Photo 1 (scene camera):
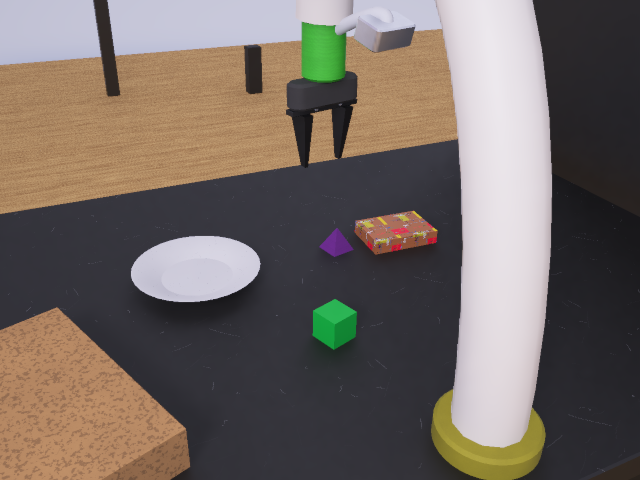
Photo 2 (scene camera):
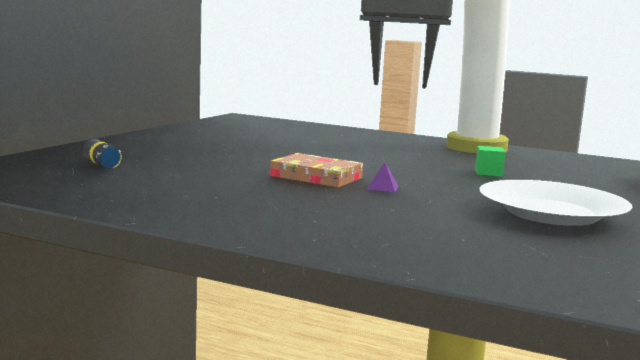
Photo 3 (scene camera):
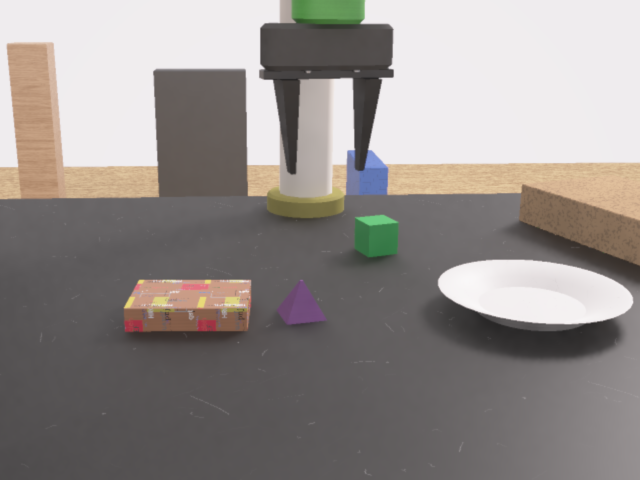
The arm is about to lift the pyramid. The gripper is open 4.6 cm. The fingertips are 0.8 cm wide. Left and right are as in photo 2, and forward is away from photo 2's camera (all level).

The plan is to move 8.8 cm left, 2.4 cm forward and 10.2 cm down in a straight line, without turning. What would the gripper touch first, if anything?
The deck of cards
